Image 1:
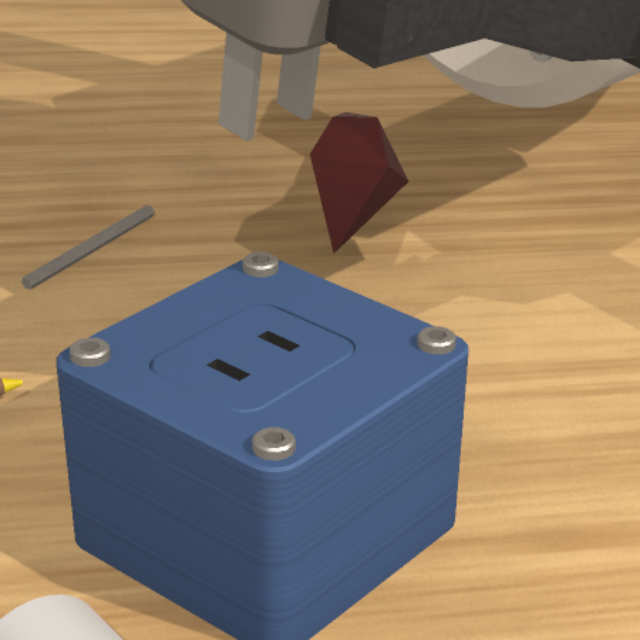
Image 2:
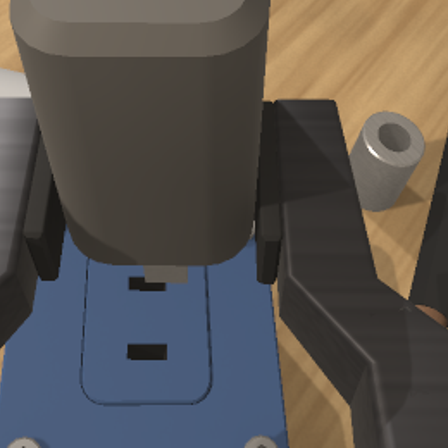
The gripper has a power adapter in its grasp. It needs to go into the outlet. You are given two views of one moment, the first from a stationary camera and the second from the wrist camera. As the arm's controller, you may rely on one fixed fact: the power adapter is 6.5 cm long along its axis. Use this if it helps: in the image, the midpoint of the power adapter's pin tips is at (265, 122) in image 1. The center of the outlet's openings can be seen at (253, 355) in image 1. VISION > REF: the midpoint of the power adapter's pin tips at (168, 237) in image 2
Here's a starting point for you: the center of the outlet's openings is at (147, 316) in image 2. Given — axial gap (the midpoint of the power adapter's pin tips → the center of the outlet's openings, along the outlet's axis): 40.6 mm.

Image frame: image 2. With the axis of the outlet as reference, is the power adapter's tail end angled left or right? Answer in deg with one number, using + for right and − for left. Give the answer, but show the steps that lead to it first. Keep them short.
Tip at (168, 237)
50 mm back along its center line: (150, 35)
If it were straight, that would be at (212, 33)
The difference has a component of 59.2 px left
At about 8.85 px/mm, that's 59.2 / 8.85 = 6.7 mm
Its tail end leans asin(6.7 / 50) = 8° that way, so its tip points right
So: -8
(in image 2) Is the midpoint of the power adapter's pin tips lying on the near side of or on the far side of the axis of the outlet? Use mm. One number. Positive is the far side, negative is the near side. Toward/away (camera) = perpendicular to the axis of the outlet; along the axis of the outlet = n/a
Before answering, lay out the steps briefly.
Image 2: tip at (168, 237), outlet at (147, 316)
Image 1: tip at (265, 122), outlet at (253, 355)
Let g be the gap along the axis, d the offset away from image 2's camera, and s the offset to the right in image 2
s ≈ 0.8 mm
In image 2 it looks 11.4 mm out along the axis: 0.36 g + 0.93 d - 0.01 s = 11.4
In image 1 it looks 36.2 mm out along the axis: 0.86 g - 0.3 d + 0.42 s = 36.2
Solving: g = 40.5 mm, d = -3.4 mm
So: -3.4
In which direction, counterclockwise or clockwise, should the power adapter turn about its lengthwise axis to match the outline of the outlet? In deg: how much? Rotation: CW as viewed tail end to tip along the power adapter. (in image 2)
Counterclockwise, 3°
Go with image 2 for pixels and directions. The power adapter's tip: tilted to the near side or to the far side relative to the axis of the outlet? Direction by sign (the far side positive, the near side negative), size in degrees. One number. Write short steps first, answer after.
Tip at (168, 237)
50 mm back along its center line: (150, 35)
If it were straight, that would be at (212, 33)
The difference has a component of 12.6 px to the near side
At about 6.84 px/mm, that's 12.6 / 6.84 = 1.8 mm
Its tail end leans asin(1.8 / 50) = 2° that way, so its tip points to the far side
So: 2
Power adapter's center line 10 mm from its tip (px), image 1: (271, 63)
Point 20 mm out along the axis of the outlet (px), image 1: (252, 249)
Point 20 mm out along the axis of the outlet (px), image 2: (156, 272)
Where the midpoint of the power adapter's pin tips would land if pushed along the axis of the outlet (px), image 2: (147, 336)
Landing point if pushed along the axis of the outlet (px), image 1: (267, 346)
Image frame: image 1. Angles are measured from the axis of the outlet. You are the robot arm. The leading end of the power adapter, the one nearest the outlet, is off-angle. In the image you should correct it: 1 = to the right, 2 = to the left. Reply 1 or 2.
1
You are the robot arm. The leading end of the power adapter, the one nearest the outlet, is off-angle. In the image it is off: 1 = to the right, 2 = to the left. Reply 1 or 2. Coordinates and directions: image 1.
2
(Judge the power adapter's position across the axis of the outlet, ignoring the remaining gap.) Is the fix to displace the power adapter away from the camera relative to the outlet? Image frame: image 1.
No
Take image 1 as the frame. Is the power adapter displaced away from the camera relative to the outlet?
Yes
